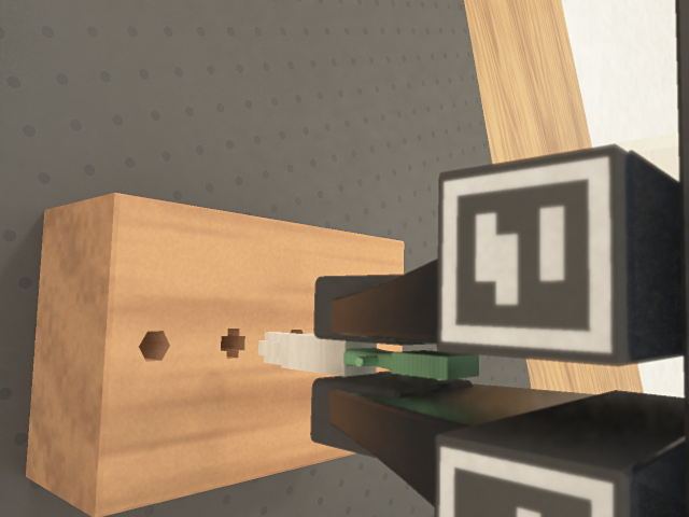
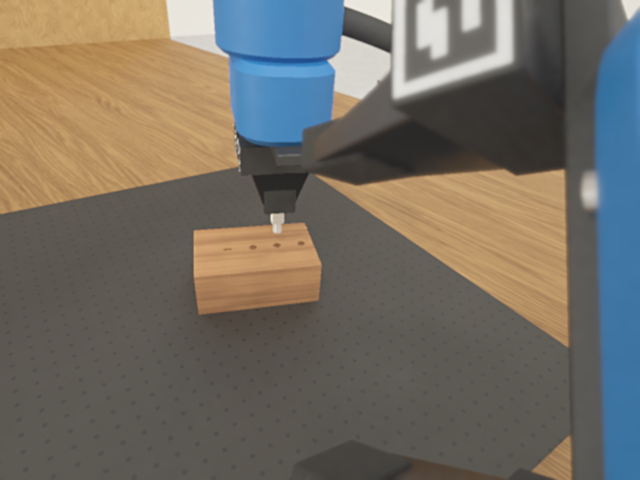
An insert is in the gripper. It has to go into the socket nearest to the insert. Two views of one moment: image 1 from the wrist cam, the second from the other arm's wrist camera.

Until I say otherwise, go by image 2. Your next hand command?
It's lined up and straight, so push it straight in.

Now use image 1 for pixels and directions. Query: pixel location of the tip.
(269, 347)

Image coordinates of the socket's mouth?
(233, 343)

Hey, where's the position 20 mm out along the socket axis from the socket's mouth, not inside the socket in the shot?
(301, 350)

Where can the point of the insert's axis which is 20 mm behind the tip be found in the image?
(349, 355)

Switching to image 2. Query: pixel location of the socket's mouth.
(277, 245)

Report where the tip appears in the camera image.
(277, 231)

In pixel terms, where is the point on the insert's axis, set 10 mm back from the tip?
(277, 219)

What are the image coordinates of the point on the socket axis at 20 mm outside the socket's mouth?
(277, 220)

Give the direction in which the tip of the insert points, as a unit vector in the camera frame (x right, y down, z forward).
[-0.06, 0.83, 0.55]

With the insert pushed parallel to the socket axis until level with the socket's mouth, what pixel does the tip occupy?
(277, 245)

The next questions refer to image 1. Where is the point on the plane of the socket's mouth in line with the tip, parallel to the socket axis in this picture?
(233, 343)
